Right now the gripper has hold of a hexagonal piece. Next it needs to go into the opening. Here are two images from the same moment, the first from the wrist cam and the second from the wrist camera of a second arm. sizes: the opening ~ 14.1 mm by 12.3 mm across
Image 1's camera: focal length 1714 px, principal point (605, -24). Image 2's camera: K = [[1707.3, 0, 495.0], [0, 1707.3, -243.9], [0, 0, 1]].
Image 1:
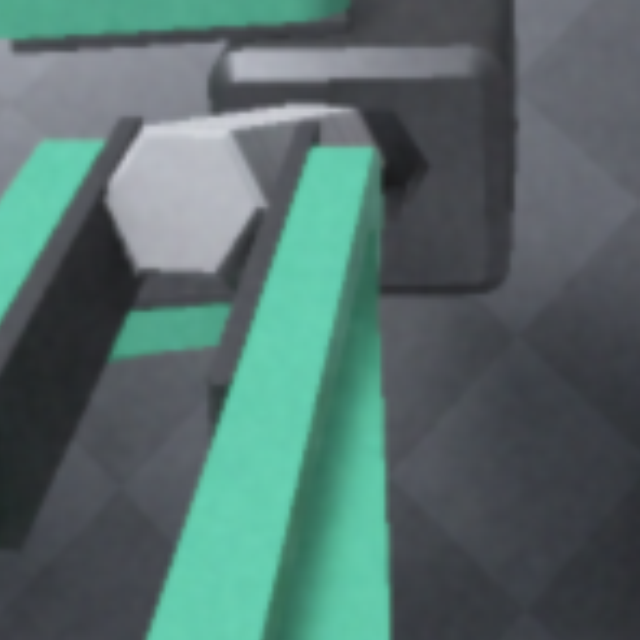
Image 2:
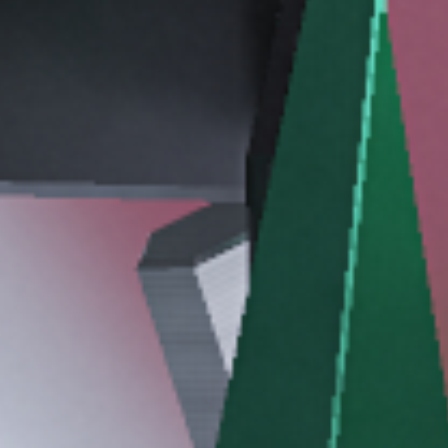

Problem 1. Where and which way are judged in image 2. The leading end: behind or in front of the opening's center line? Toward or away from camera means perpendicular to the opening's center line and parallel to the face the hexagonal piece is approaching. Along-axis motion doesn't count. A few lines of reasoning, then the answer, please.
Image 2: leading end at (202, 229), opening at (158, 122)
Image 1: leading end at (324, 160), opening at (361, 167)
Let g be the gap along the axis, d the offset away from image 2's camera, and s the offset to the right in image 2
s ≈ 3.4 mm
In image 2 it looks 8.7 mm out along the axis: 0.91 g - 0.42 d + 0.01 s = 8.7
In image 1 it looks -3.7 mm across the axis (right is positive): 0.99 d - 0.14 s = -3.7
Solving: g = 8.0 mm, d = -3.3 mm
Final answer: in front
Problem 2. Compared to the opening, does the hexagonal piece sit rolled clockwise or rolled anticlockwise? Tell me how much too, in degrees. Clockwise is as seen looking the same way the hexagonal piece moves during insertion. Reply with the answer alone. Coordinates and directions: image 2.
3° clockwise
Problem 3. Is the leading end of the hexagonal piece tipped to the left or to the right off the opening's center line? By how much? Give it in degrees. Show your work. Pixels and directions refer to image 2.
Leading end at (202, 229)
10 mm back along its center line: (237, 340)
If it were straight, that would be at (203, 339)
The difference has a component of 34.0 px to the right
At about 12.31 px/mm, that's 34.0 / 12.31 = 2.8 mm
Its back end leans asin(2.8 / 10) = 16° that way, so its leading end points to the left
Final answer: 16° left
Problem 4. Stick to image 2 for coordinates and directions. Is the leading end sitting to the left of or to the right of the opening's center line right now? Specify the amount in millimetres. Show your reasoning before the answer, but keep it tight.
Leading end at (202, 229), opening at (158, 122)
Gap along the axis ≈ 8.1 mm
Pushed straight in, it lands at (201, 137)
Its miss has a component of 42.7 px to the right
Scale that way ≈ 12.56 px/mm
Offset = 42.7 / 12.56 = 3.4 mm
Final answer: 3.4 mm right
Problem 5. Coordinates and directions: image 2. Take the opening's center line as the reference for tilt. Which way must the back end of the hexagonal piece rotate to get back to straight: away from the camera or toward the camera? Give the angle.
Away from the camera, 8°
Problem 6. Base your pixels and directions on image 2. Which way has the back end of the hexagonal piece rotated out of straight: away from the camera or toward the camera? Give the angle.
Toward the camera, 8°
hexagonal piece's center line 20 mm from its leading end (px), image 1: (272, 176)
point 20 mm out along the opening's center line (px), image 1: (338, 247)
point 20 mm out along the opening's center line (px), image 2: (161, 341)
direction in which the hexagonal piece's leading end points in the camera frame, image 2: [-0.27, -0.95, -0.14]
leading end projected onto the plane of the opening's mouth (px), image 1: (334, 132)
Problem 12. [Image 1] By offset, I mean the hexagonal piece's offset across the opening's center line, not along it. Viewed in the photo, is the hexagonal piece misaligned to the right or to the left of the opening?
Left
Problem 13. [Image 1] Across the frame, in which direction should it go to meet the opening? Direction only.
right
